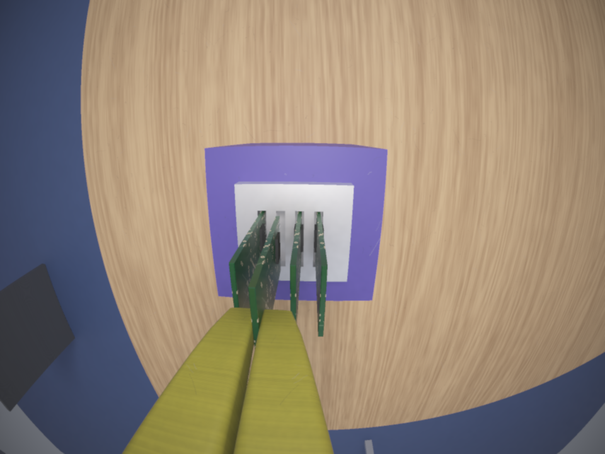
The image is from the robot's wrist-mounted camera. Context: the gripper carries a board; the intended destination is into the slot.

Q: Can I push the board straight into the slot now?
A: Yes. It's lined up and straight, so push it straight in.
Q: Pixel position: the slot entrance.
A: (280, 239)
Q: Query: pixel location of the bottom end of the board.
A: (278, 243)
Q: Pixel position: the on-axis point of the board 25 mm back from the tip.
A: (270, 271)
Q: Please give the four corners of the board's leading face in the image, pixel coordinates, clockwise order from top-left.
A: (275, 215), (279, 215), (280, 269), (277, 269)
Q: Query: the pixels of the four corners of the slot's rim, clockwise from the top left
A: (276, 210), (285, 210), (285, 266), (277, 266)
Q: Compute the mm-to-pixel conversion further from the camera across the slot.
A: 2.1
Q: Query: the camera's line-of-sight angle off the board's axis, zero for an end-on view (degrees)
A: 23
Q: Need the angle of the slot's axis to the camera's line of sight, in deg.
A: 22
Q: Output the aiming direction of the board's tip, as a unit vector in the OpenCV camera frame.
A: [0.02, -0.32, 0.95]
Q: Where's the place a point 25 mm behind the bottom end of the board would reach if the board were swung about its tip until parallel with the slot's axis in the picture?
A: (270, 271)
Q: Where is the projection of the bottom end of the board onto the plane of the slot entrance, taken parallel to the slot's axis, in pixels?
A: (280, 237)
